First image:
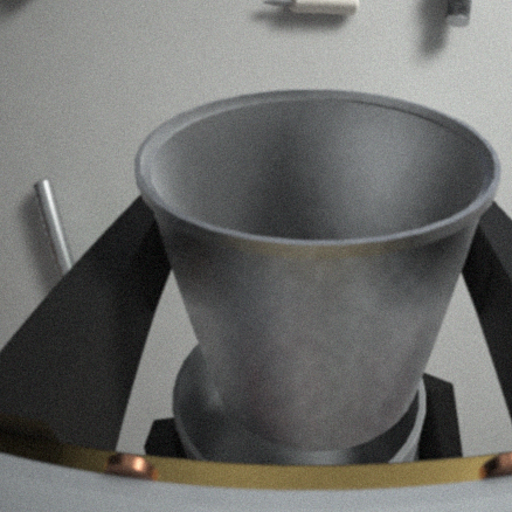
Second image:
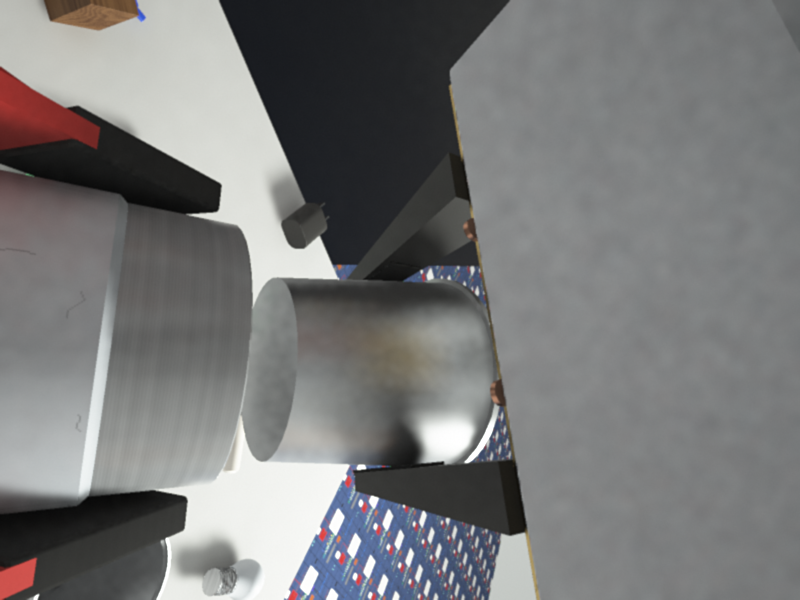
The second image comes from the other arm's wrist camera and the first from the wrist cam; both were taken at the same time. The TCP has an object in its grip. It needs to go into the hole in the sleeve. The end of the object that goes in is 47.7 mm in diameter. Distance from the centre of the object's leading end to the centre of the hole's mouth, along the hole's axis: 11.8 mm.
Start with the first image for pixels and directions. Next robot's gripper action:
It's lined up and straight, so push it straight in.
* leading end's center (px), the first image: (316, 366)
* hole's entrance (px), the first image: (298, 387)
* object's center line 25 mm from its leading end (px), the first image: (316, 284)
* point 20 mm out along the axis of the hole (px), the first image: (295, 332)
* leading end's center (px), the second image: (264, 366)
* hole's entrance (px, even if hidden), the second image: (216, 349)
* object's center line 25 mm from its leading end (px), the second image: (349, 369)
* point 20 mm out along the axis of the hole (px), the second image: (290, 353)
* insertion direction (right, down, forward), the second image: [-0.83, -0.11, -0.54]
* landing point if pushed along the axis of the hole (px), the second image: (217, 364)
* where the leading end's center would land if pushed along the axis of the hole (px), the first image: (317, 396)
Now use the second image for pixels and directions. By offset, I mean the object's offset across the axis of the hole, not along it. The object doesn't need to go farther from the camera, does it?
Yes, it does.
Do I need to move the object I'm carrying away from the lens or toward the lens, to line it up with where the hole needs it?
I need to move it away from the lens.
